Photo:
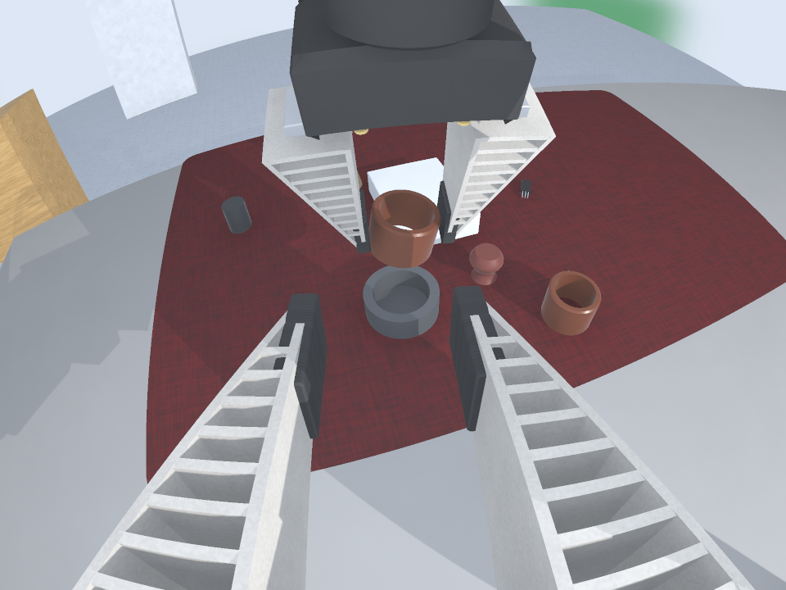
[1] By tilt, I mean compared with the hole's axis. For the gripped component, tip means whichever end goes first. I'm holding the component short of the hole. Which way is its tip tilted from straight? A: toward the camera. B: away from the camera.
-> B

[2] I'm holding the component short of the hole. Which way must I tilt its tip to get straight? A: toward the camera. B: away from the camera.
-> A

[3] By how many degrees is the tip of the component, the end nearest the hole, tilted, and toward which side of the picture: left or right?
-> 11.2° to the left

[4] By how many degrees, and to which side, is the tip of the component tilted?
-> 11.2° to the left

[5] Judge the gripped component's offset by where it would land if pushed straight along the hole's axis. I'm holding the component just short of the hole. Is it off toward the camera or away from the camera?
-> It's off toward the camera.

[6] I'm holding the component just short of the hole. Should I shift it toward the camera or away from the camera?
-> I should shift it away from the camera.

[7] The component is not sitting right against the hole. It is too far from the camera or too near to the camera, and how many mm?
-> Too near to the camera, by 2.9 mm.
